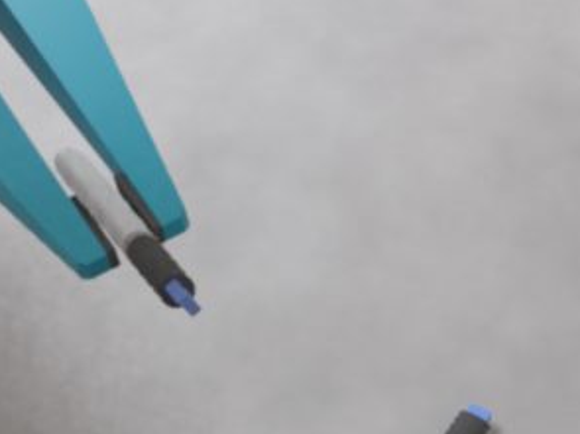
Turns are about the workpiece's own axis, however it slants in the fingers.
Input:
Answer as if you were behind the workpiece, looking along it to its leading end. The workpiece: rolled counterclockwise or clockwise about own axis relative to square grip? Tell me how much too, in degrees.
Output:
Clockwise, 17°
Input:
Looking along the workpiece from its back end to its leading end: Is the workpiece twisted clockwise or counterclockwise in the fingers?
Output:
Clockwise
